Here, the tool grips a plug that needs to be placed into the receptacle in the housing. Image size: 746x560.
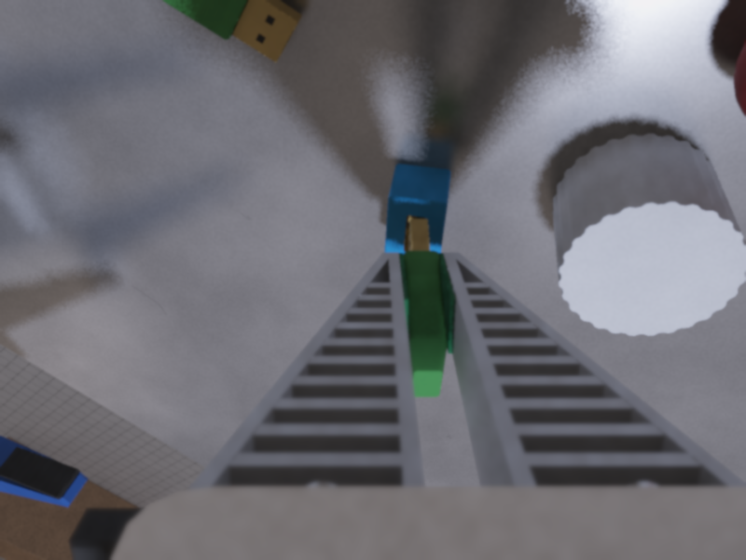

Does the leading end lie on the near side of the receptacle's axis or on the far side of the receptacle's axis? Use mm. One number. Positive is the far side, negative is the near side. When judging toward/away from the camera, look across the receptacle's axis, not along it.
-3.0
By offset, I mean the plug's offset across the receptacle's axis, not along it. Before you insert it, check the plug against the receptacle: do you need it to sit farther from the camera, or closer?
Farther
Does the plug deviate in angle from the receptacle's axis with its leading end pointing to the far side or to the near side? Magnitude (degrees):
near side, 6°
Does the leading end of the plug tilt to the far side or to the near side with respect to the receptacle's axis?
near side
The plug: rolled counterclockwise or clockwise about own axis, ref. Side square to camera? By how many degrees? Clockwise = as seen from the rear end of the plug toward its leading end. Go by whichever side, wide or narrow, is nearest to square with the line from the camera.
clockwise, 5°
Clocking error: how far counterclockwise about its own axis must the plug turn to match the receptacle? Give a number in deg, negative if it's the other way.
-2
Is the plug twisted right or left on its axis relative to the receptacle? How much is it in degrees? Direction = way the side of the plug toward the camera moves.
left, 2°
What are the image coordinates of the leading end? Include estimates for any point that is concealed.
(417, 235)
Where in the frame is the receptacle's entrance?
(414, 234)
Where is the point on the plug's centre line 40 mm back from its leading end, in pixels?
(425, 364)
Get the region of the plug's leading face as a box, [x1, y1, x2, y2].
[408, 218, 427, 251]
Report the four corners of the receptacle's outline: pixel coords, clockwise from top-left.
(406, 215), (425, 217), (421, 253), (403, 251)
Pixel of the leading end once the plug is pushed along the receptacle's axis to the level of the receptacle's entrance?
(419, 226)
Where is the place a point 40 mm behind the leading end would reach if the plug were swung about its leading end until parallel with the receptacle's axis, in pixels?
(399, 350)
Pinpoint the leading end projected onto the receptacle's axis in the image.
(412, 243)
